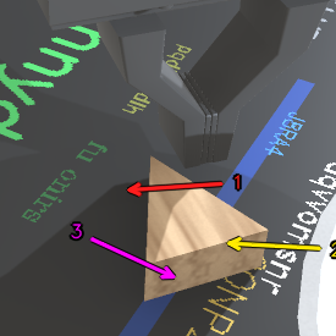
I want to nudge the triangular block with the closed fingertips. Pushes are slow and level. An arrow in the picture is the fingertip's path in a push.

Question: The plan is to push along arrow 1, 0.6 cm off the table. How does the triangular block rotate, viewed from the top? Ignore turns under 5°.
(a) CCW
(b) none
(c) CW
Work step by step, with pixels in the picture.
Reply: The push goes from (221, 183) to (129, 189).
In the picture, it goes mostly left.
The center of mass is at (185, 232).
The push's line passes above the center of mass.
Pushing left, above the center of mass, turns it counterclockwise.
Answer: a
